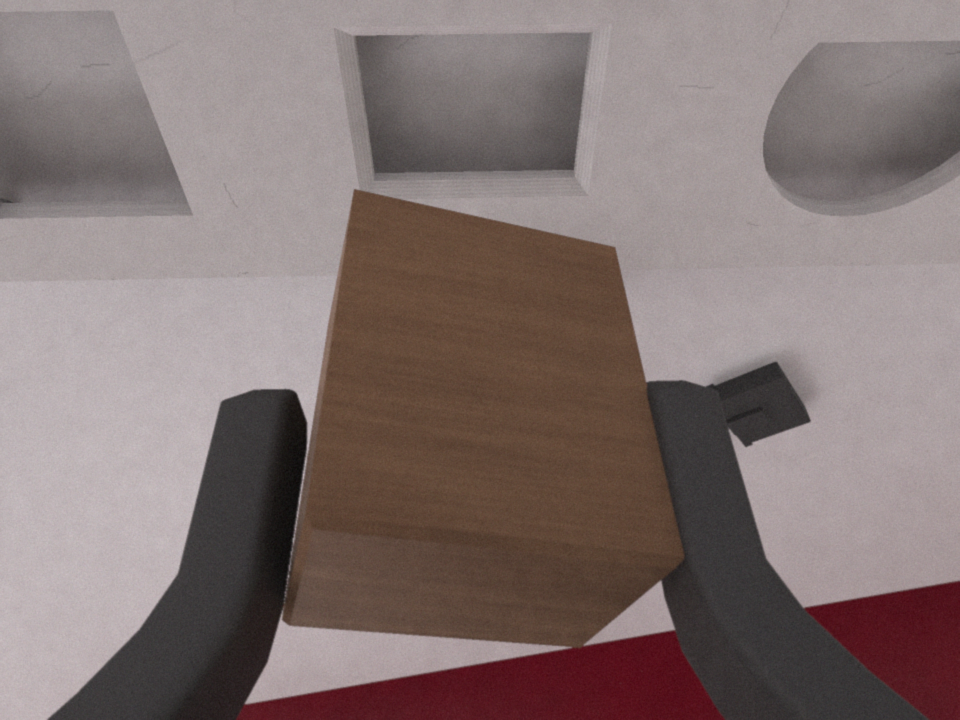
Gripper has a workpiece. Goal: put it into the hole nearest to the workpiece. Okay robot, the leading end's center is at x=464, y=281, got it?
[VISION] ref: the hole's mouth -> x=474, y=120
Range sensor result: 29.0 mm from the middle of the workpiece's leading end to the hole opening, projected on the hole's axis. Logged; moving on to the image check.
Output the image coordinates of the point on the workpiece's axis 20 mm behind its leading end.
x=467, y=419

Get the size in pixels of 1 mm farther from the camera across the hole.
6.4

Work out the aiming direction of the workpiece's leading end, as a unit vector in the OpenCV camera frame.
[-0.03, -0.76, 0.65]

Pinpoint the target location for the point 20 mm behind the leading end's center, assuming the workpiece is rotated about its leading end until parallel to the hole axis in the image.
x=467, y=419

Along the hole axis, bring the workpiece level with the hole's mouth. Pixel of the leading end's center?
x=462, y=144

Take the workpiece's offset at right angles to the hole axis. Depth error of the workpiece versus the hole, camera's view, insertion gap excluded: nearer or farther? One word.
farther

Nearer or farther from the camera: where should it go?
nearer

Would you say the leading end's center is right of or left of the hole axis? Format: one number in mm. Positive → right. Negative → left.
-2

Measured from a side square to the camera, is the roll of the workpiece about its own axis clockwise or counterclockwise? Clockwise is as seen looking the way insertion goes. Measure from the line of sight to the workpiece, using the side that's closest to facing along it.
clockwise

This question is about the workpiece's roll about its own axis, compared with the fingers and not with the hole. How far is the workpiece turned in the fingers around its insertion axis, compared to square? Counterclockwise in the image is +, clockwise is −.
-17°

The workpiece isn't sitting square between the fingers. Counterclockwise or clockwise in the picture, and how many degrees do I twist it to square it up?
Counterclockwise, 17°

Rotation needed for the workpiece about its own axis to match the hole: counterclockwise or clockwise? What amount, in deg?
17° counterclockwise

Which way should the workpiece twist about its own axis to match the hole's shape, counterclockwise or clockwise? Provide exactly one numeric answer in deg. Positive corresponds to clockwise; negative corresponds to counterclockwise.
-17

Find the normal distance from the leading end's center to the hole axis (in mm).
4
